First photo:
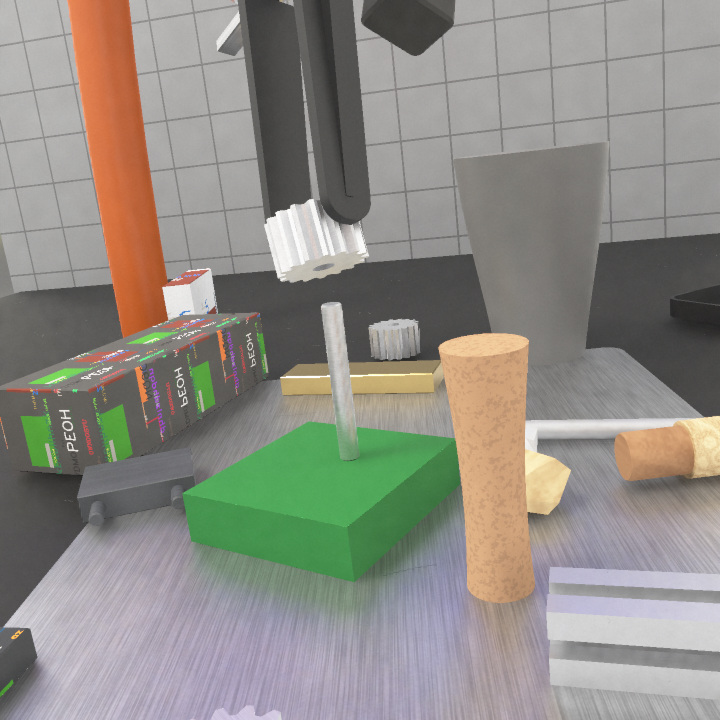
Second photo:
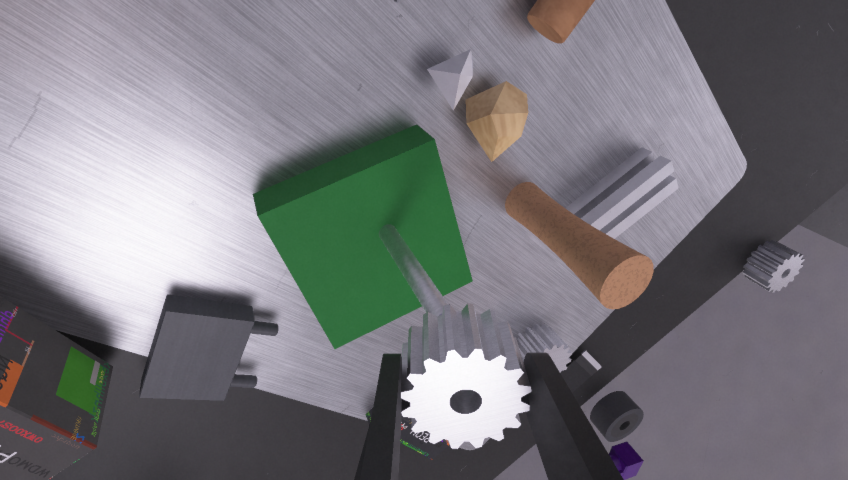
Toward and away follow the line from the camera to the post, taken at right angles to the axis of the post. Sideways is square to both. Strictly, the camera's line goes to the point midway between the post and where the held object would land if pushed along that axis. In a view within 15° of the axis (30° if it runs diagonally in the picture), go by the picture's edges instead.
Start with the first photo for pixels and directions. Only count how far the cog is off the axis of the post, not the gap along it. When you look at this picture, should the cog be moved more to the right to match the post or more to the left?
right
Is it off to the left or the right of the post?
left
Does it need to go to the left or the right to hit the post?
right
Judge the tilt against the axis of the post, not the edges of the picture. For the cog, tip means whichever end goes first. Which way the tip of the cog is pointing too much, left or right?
It points too much to the right.
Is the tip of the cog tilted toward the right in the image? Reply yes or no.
yes
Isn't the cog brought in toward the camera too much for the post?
No
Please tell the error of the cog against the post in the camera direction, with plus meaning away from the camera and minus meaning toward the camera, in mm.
+1 mm
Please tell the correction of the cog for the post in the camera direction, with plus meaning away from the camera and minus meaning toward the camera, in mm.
-1 mm
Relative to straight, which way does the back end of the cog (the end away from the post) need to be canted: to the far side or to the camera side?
Camera side
